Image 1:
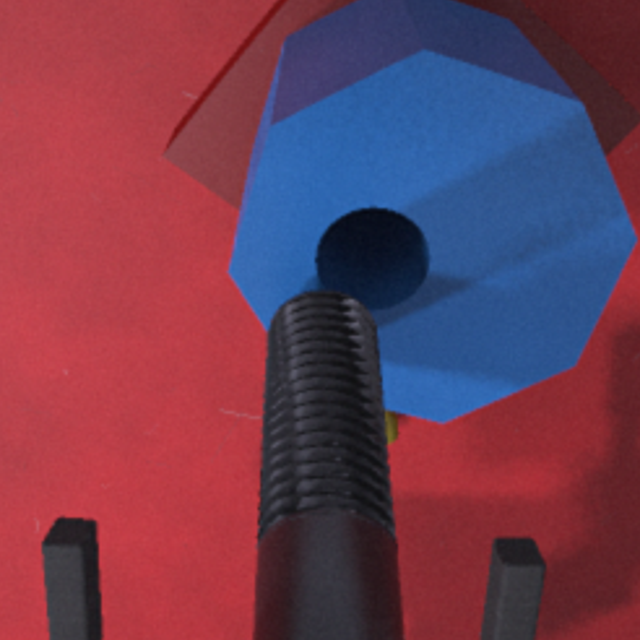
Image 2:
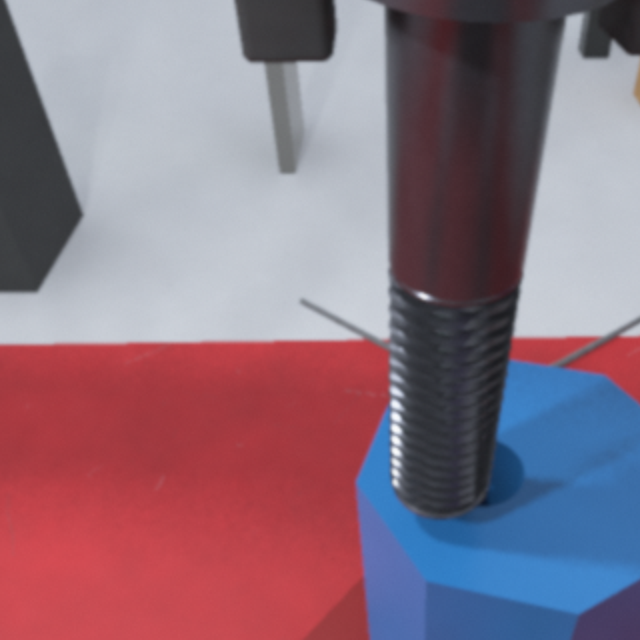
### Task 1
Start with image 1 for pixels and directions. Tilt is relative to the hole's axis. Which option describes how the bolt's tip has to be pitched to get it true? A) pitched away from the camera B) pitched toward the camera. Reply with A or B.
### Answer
A
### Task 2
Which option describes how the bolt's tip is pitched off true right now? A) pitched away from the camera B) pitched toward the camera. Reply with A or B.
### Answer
B
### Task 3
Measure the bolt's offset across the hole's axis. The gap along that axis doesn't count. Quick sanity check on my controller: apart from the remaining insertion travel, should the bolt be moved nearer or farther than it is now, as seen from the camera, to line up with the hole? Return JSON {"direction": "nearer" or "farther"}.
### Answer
{"direction": "nearer"}
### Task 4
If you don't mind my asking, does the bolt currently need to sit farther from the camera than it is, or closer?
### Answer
closer
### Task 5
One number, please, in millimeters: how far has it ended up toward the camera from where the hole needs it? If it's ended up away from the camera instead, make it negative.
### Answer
-9.8 mm
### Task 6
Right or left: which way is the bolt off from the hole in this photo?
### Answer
It's off to the left.
